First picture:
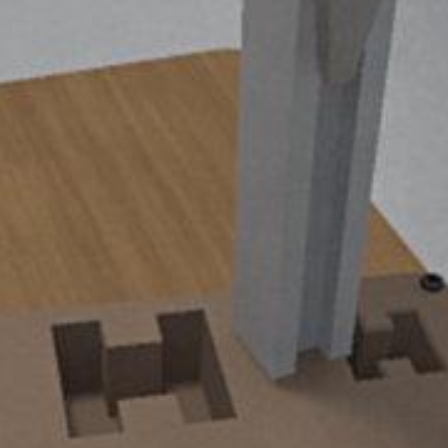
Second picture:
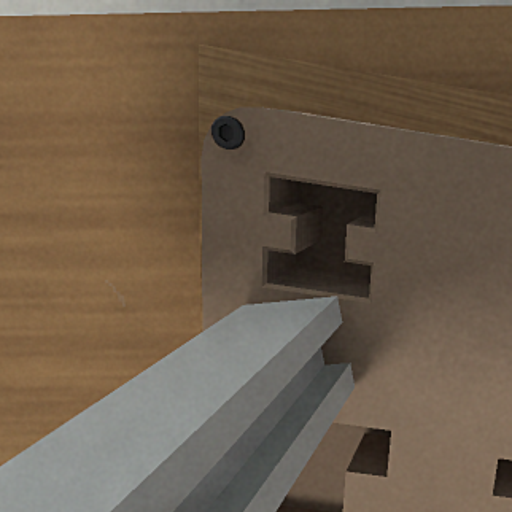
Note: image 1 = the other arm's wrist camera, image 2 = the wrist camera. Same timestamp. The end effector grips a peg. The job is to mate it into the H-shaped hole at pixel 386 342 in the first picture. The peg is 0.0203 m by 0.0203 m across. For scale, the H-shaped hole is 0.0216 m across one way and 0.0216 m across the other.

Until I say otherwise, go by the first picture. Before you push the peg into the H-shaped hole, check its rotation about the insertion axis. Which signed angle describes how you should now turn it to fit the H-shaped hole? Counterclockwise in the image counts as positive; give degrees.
-14°
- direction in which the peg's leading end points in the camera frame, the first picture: [-0.01, 0.71, 0.70]
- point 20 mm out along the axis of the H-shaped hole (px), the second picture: (292, 254)
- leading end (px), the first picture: (289, 343)
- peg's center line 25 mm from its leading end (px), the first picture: (296, 257)
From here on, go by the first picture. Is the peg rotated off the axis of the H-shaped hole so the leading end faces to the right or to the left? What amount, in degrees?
2 deg right
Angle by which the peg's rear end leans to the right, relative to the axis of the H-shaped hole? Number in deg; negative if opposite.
-2
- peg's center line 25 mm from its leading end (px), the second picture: (262, 384)
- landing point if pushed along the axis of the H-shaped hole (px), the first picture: (289, 345)
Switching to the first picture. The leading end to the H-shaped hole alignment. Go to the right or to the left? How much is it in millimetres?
22 mm right
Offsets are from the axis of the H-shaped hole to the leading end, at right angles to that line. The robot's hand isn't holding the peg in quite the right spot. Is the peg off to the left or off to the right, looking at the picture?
It's off to the left.
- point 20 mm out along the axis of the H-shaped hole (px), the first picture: (400, 275)
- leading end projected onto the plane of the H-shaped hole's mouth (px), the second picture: (302, 344)
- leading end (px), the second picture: (301, 345)
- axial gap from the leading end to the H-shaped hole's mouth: 1 mm
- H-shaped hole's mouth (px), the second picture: (319, 239)
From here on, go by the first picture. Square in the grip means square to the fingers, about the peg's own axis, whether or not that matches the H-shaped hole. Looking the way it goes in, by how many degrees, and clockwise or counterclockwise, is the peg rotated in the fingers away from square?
It's rotated 6° counterclockwise away from square.
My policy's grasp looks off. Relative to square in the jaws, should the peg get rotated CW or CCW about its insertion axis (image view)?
CW
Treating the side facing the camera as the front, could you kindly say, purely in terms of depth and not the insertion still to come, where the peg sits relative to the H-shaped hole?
In front of it
